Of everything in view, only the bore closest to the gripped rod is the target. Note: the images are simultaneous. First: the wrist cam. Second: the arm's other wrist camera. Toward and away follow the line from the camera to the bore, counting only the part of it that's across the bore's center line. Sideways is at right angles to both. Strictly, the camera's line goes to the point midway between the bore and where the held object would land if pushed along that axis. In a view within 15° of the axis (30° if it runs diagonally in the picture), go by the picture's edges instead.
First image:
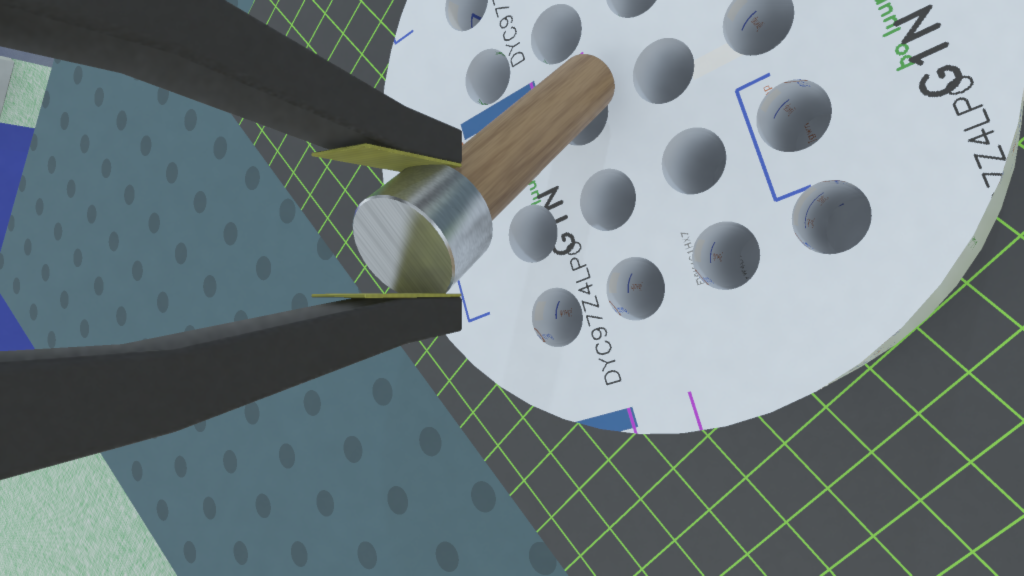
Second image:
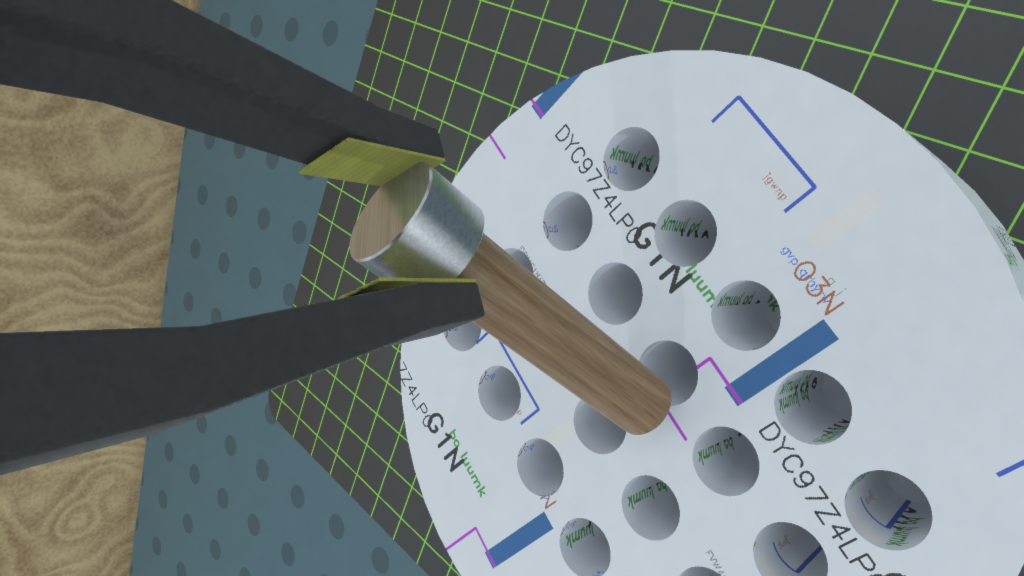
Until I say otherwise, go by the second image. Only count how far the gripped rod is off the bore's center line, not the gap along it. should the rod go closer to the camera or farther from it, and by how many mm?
closer to the camera, 7 mm

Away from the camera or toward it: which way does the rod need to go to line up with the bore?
toward

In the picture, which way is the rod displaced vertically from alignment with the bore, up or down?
Down

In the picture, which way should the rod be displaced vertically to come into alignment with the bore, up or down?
Up

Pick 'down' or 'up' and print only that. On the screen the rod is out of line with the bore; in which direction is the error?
down

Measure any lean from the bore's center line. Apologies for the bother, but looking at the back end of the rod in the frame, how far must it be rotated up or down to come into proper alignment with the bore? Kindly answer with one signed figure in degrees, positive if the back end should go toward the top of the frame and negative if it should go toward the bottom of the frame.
-34°

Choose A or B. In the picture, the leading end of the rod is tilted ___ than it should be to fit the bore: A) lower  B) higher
A

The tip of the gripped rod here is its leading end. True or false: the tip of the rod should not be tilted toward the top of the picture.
False
